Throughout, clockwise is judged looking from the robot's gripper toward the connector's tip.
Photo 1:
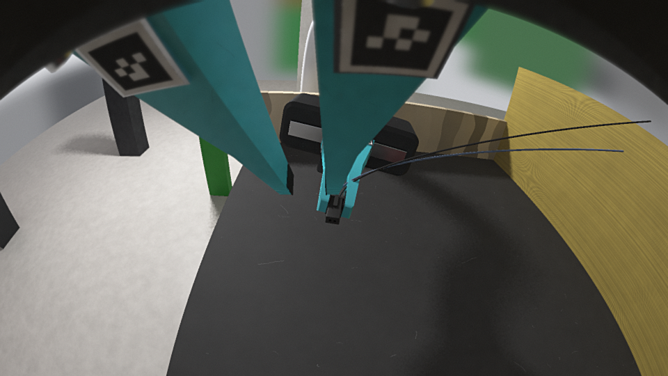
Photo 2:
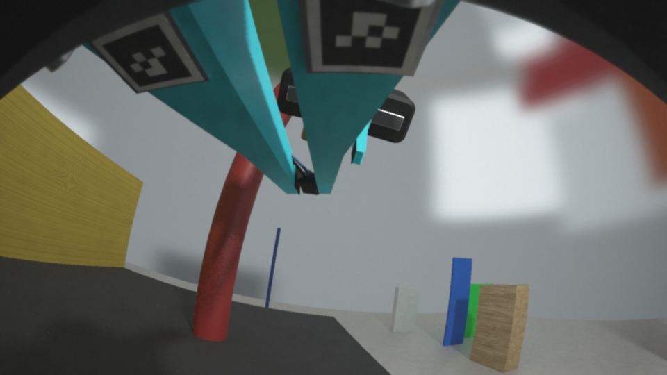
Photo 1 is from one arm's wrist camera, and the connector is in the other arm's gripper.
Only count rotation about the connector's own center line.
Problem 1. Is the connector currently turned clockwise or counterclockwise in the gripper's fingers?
clockwise
